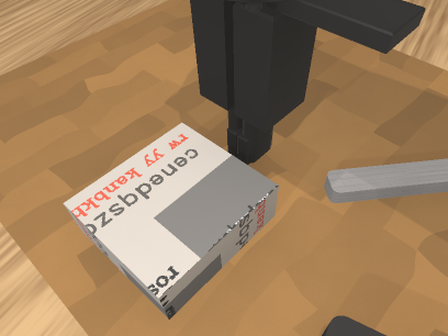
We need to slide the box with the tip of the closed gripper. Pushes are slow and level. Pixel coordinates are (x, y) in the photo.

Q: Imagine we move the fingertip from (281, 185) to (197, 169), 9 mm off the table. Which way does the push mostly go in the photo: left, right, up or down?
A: left

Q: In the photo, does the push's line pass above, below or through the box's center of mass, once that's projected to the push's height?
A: Above it

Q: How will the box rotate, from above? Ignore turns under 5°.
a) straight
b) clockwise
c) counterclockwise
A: c
